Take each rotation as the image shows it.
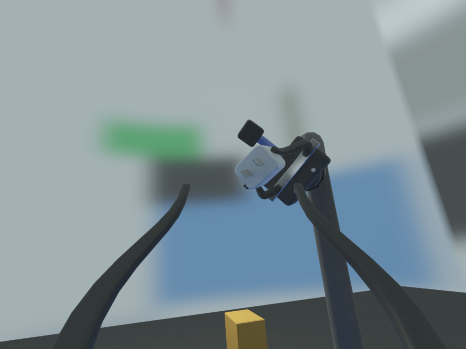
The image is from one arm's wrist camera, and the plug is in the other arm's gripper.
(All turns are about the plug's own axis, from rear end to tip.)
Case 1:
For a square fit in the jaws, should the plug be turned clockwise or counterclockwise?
counterclockwise

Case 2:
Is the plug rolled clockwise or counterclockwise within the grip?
clockwise
